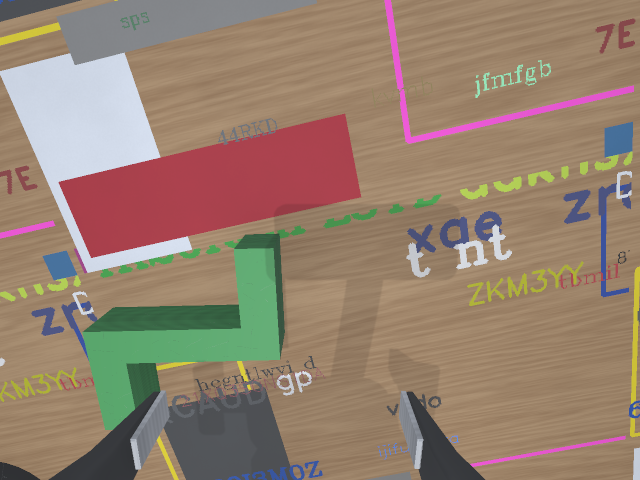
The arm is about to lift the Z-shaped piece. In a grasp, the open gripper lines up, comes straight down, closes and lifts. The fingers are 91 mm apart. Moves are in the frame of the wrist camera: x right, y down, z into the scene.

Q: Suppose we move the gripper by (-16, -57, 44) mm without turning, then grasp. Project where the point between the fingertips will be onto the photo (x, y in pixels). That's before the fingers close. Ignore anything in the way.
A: (263, 253)

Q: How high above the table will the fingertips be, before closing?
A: 12 mm

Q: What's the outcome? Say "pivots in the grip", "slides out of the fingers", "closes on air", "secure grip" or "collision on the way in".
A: secure grip

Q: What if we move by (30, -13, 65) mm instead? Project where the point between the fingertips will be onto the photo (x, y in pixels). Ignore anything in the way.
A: (347, 327)

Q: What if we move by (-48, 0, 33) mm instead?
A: (193, 370)

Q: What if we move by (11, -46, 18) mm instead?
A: (314, 280)

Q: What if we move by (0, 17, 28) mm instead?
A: (290, 411)
